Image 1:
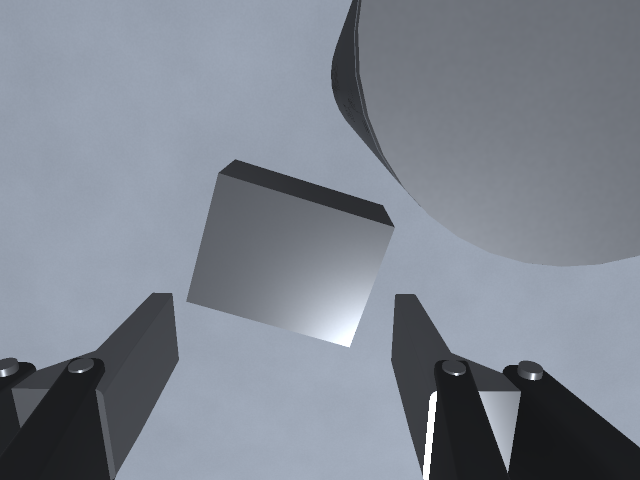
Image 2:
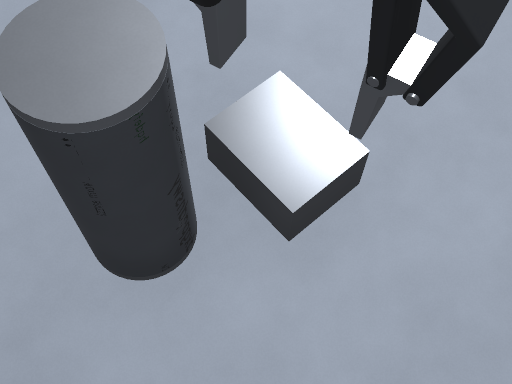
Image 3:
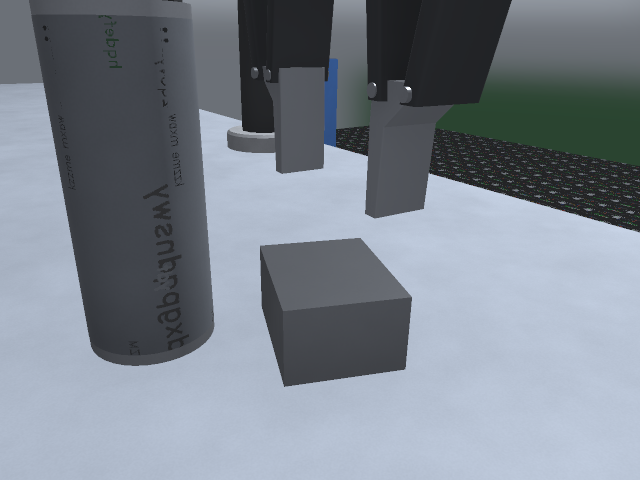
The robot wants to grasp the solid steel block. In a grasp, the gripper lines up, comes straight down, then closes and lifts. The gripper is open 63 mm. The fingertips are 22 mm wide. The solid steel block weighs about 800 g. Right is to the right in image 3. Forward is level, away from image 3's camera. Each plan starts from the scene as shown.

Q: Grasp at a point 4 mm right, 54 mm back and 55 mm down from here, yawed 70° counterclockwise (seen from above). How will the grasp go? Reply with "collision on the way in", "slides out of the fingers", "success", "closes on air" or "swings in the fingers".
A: closes on air

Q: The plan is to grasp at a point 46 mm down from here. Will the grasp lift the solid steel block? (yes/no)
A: no
